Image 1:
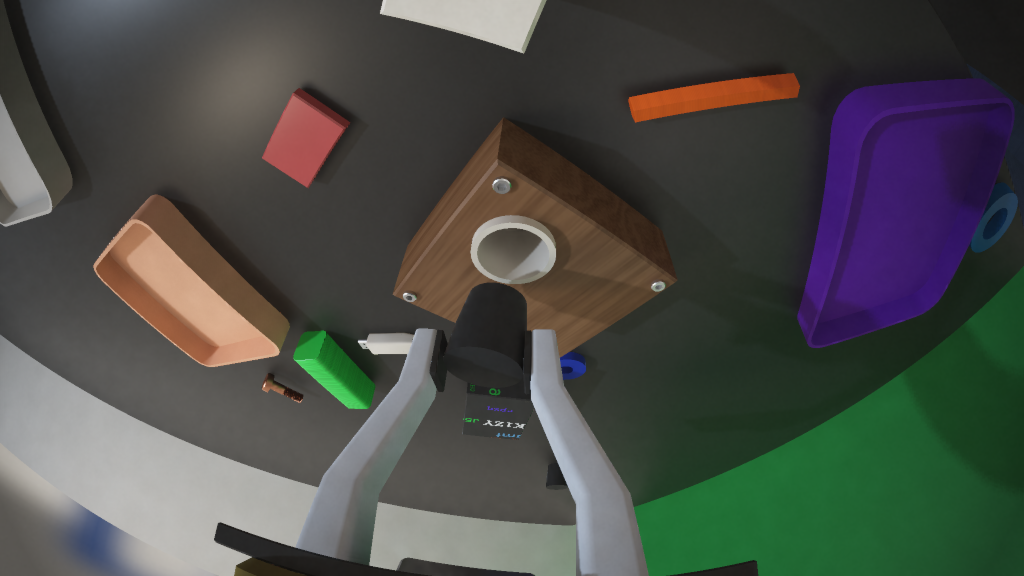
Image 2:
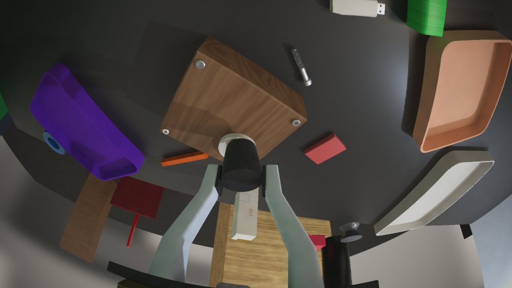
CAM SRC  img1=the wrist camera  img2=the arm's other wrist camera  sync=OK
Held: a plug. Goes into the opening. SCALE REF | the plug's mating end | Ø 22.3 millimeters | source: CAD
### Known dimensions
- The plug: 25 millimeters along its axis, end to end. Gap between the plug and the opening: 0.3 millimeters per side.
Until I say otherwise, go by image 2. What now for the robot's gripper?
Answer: Tilt the plug's rear end 6° left, pivoting on its leading end. Shift the plug 0.28 cm left and 1.25 cm farther from the camera. Then push it straight in.
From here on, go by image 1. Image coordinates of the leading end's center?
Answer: (497,302)
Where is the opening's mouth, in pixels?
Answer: (513,255)
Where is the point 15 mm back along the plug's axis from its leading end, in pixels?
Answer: (488,340)
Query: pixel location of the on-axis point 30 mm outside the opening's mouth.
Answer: (508,334)
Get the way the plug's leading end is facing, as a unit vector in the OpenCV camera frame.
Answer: [0.15, -0.75, 0.64]
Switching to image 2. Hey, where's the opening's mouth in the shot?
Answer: (236,150)
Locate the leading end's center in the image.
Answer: (241,148)
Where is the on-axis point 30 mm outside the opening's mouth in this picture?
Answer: (231,186)
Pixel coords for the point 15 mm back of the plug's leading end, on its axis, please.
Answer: (241,167)
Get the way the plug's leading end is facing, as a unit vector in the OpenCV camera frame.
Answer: [-0.07, -0.72, 0.69]
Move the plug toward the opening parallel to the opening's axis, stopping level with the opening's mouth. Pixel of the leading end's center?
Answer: (242,138)
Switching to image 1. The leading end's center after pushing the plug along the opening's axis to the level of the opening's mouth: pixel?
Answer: (499,280)
